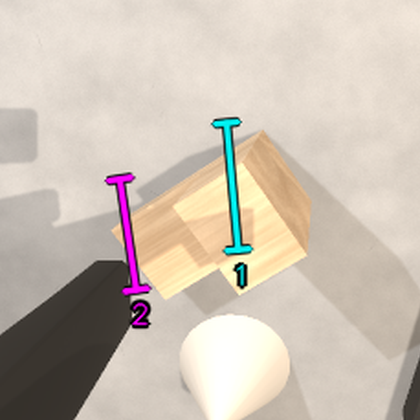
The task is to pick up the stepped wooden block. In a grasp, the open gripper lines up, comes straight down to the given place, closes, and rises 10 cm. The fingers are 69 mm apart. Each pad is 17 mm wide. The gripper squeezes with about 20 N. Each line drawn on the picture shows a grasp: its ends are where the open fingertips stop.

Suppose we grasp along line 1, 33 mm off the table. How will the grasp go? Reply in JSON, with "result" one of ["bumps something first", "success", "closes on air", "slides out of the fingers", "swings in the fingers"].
{"result": "bumps something first"}
